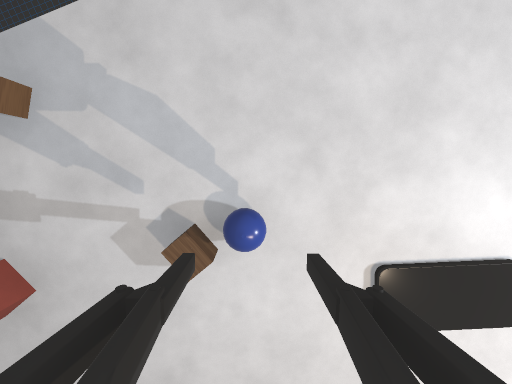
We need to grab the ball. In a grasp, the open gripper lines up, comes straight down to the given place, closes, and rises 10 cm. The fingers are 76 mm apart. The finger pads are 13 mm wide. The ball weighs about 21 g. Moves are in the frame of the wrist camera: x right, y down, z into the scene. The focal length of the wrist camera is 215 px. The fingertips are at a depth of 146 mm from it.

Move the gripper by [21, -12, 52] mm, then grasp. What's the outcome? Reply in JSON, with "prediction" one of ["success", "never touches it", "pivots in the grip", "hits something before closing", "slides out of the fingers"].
{"prediction": "hits something before closing"}

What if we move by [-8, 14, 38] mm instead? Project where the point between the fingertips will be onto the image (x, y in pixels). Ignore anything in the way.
[242, 263]

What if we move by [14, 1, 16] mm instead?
[270, 256]

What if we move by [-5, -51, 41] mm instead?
[246, 187]

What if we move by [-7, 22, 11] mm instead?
[241, 287]
